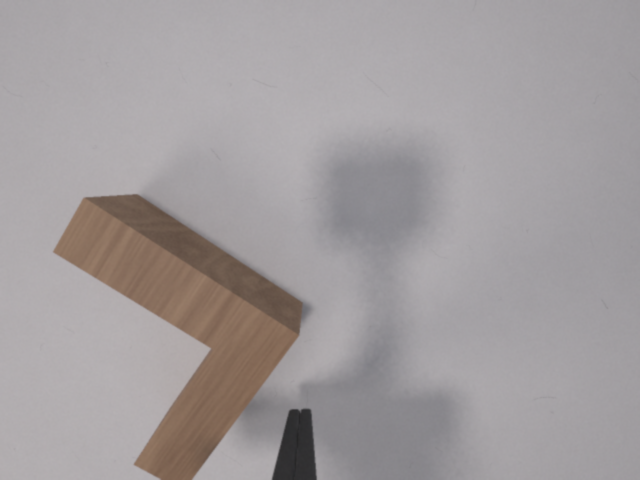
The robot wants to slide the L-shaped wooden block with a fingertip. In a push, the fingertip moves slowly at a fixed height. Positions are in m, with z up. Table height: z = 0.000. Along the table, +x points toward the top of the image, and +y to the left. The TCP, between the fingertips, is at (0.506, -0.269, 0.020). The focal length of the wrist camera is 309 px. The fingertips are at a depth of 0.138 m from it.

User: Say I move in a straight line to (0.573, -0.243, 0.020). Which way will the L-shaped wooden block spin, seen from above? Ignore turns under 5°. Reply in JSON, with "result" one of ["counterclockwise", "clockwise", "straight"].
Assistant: {"result": "counterclockwise"}

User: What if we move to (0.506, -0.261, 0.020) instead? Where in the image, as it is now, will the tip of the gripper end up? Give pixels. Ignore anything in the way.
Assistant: (282, 422)

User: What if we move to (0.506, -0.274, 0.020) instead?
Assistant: (312, 421)
